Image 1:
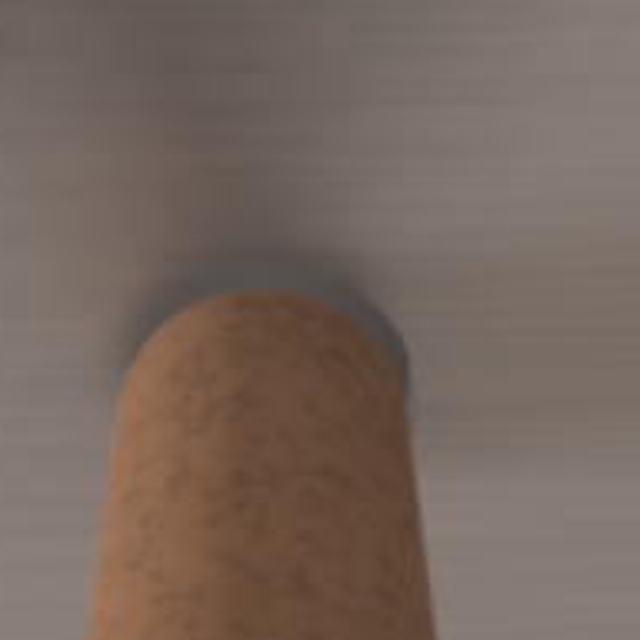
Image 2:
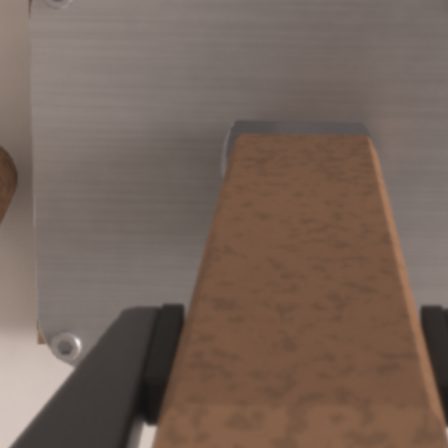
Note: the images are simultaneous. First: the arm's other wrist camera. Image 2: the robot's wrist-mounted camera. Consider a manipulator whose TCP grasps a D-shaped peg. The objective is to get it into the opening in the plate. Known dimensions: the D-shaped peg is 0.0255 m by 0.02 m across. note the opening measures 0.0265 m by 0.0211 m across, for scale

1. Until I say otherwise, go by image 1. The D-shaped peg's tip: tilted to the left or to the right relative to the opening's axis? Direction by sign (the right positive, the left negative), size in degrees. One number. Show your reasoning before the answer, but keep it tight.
Tip at [261, 428]
30 mm back along its center line: [261, 601]
If it were straight, that would be at [284, 600]
The difference has a component of 23.5 px to the left
At about 13.24 px/mm, that's 23.5 / 13.24 = 1.8 mm
Its rear end leans asin(1.8 / 30) = 3° that way, so its tip points to the right
Final answer: 3
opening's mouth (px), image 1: [270, 406]
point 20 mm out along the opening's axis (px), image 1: [285, 509]
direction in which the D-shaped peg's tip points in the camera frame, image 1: [0.05, -0.18, 0.98]
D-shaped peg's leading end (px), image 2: [303, 177]
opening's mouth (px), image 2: [298, 166]
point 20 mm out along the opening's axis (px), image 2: [290, 198]
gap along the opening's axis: 5.6 mm
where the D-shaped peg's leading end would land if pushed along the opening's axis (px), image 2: [305, 168]
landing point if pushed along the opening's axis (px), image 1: [258, 401]
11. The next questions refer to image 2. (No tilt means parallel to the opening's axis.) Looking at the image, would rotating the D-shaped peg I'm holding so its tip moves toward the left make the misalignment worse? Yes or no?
Yes
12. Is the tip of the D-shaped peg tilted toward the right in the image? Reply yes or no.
no
